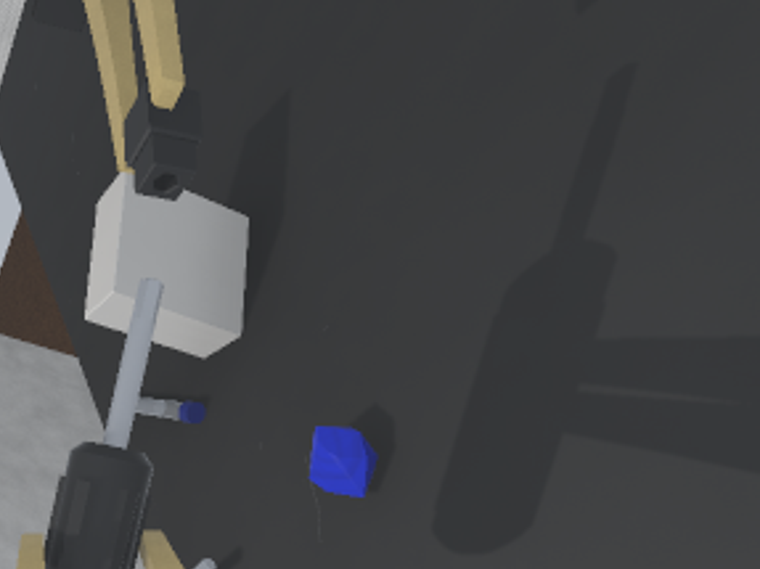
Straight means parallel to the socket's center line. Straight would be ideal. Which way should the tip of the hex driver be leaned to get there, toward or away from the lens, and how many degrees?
Away from the lens, 14°
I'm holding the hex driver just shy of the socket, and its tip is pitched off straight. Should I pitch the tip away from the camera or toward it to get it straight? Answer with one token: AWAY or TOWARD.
AWAY
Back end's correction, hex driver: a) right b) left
a
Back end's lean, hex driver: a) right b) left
b
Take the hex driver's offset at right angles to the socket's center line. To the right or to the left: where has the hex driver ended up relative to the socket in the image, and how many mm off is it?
To the left, 5 mm
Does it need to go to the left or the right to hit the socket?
right
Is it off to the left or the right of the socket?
left
